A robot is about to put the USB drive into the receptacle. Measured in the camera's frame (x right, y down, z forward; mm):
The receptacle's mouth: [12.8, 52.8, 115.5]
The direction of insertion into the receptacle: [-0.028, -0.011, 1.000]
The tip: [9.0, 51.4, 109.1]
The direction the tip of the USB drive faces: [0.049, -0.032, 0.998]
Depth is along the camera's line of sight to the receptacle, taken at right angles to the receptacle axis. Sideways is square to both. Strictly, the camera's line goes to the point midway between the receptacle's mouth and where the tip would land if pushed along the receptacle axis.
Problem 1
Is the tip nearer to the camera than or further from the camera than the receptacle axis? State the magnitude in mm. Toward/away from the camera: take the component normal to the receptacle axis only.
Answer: Nearer, 2.5 mm

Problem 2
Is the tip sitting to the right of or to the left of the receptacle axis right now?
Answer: Left

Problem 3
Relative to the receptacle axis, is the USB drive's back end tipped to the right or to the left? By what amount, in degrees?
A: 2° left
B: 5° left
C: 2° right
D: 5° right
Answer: B
